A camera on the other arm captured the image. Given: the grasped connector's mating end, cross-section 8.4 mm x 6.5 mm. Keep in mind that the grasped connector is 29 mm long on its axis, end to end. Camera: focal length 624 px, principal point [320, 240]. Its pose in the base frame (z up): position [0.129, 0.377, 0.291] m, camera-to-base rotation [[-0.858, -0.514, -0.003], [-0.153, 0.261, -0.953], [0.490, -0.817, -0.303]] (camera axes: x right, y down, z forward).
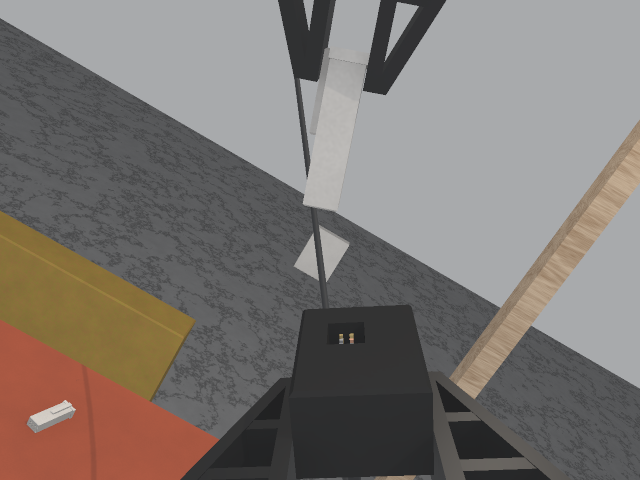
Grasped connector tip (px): [321, 205]
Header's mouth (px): [345, 332]
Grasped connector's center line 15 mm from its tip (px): [336, 127]
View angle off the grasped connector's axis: 81°
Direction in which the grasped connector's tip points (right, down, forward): [-0.19, 0.96, 0.20]
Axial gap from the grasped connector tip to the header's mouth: 23.2 mm
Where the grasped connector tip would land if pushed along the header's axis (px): [328, 317]
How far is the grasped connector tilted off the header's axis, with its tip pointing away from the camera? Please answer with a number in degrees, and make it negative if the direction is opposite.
-6
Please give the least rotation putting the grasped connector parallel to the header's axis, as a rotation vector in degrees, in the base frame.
[-7, 14, 4]
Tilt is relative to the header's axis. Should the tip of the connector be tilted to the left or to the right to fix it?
The tip should be tilted to the right.
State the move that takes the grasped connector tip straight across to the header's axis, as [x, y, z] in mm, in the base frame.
[-3.7, 7.0, 2.1]
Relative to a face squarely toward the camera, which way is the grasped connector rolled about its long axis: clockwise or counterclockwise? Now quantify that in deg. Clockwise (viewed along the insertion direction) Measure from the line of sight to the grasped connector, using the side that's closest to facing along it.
2° clockwise
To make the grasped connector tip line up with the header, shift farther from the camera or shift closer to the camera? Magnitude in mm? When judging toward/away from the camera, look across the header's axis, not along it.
7.6 mm closer
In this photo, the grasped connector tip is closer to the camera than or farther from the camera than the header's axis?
Farther
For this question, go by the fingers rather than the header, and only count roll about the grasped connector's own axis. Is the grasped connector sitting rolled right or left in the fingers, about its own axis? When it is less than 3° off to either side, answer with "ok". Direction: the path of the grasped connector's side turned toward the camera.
ok
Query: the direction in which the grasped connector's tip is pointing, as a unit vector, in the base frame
[-0.33, 0.09, -0.94]
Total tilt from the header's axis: 16°
